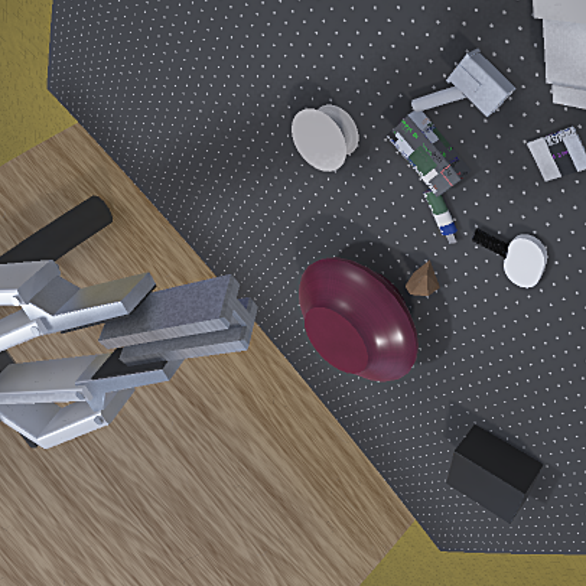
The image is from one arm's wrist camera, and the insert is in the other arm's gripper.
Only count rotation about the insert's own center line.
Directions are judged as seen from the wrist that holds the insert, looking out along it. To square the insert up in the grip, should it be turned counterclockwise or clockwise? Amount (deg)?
20 degrees counterclockwise
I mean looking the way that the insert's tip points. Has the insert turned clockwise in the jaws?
Yes
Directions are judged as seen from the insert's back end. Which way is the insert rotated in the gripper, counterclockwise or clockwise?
Clockwise
